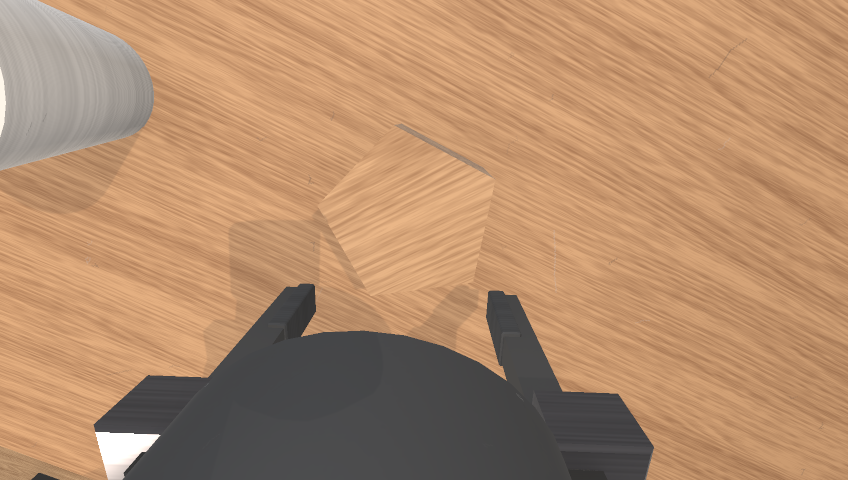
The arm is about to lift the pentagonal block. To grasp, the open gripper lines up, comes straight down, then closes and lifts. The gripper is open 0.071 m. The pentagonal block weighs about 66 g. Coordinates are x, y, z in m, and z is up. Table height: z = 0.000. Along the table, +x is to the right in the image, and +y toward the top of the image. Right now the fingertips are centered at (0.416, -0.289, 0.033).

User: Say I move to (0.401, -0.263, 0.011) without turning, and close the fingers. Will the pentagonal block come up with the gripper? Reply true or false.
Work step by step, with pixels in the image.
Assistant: Open fingertips: (291, 223) and (449, 229)
Their height above the table: 0.011 m
Way in: a finger hits the pentagonal block at (468, 233).
Answer: false
